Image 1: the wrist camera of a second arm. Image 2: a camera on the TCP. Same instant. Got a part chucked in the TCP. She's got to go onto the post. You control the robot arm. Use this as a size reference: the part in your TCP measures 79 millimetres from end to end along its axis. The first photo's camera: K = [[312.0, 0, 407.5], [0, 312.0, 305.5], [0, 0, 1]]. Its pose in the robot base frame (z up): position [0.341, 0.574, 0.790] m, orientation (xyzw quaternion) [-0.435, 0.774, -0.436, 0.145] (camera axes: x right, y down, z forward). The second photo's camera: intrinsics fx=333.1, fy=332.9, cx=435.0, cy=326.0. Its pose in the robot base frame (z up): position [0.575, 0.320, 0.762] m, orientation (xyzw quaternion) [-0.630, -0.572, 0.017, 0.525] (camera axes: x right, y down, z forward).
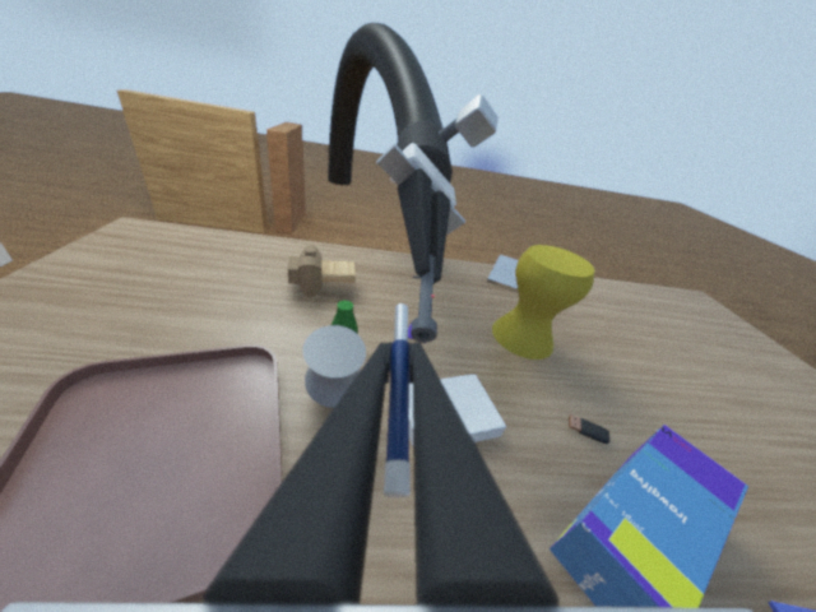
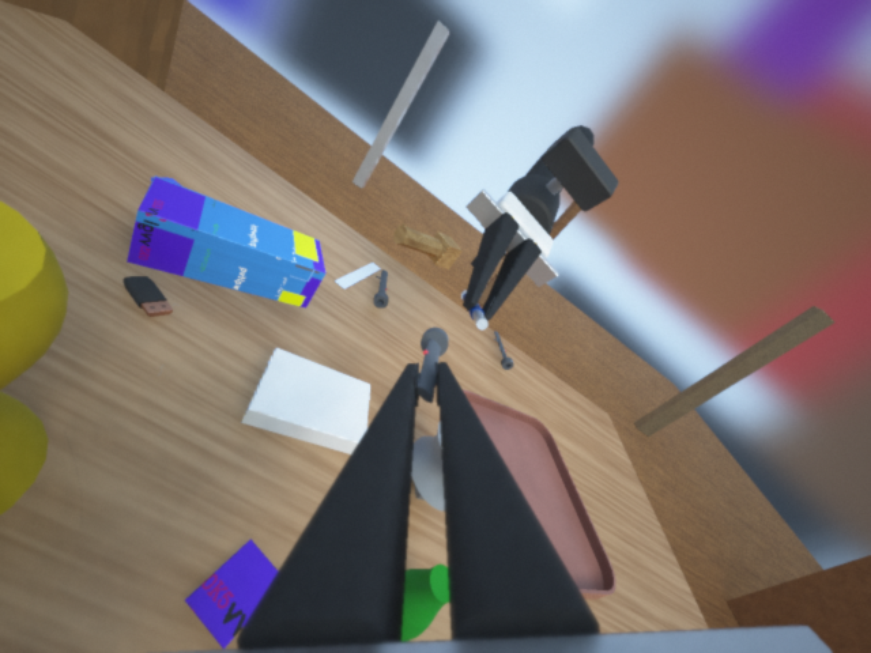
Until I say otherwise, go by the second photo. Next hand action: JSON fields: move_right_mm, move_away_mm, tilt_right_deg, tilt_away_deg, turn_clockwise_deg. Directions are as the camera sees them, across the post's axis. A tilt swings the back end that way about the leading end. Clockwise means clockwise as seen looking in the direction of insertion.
{"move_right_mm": 31.8, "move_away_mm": -1.6, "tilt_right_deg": 3, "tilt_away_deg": 3, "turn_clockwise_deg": 0}
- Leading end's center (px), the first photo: (423, 335)
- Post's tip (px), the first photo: (401, 308)
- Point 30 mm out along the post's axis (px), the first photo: (402, 271)
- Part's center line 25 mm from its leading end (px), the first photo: (425, 306)
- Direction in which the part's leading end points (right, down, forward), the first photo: [-0.08, 0.75, -0.66]
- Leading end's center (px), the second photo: (435, 340)
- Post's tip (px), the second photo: (482, 324)
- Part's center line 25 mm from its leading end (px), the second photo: (432, 352)
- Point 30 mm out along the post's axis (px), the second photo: (490, 339)
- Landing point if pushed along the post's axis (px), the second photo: (435, 339)
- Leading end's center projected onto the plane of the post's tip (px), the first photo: (423, 336)
